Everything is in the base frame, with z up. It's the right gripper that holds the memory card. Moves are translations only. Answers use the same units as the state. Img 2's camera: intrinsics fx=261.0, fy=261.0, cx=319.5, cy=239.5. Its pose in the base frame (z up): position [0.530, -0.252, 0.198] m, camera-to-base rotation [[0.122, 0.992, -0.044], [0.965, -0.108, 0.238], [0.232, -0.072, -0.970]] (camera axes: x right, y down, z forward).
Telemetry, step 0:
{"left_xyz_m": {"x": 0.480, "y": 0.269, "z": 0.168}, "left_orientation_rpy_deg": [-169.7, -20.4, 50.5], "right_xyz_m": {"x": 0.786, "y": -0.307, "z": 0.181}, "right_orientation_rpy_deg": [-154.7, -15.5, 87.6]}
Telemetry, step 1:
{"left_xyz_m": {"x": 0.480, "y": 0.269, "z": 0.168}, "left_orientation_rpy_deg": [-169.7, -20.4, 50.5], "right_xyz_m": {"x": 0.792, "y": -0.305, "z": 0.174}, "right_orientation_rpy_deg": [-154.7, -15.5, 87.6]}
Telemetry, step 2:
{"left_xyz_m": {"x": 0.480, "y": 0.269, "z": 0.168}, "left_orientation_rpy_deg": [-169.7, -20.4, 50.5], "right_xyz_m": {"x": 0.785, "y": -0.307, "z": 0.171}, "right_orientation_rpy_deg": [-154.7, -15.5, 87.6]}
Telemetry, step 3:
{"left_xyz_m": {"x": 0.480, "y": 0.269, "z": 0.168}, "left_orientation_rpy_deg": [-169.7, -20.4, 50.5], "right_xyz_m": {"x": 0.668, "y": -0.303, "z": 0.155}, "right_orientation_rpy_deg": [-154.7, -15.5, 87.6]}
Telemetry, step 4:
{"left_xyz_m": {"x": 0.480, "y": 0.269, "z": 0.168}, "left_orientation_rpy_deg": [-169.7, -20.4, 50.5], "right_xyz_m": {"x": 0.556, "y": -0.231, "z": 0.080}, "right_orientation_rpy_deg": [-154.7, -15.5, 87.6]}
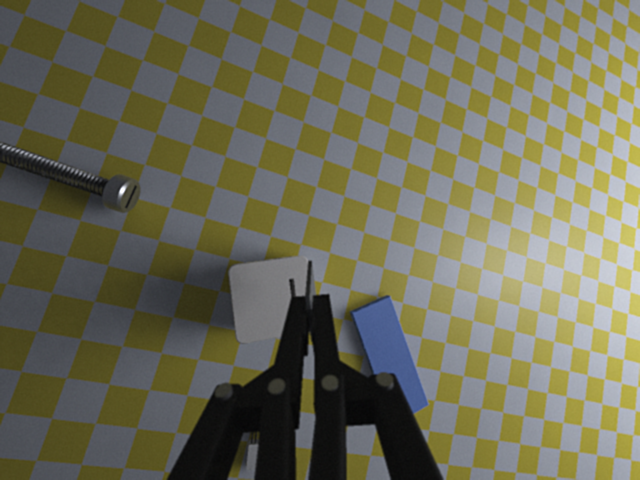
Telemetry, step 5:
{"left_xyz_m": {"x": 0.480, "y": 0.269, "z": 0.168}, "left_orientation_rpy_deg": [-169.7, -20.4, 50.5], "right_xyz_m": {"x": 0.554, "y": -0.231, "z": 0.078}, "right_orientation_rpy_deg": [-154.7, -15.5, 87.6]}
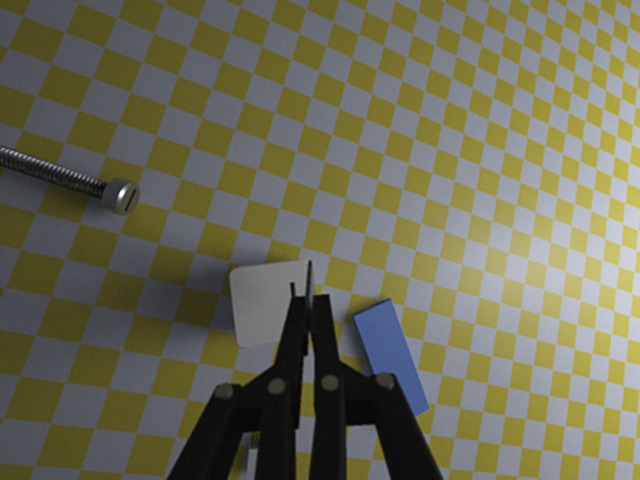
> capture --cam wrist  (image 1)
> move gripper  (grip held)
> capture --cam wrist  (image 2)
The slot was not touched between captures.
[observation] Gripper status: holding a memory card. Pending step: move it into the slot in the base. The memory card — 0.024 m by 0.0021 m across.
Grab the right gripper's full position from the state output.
{"x": 0.554, "y": -0.231, "z": 0.078}
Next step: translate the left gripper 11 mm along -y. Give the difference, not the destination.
{"x": 0.000, "y": -0.011, "z": 0.000}
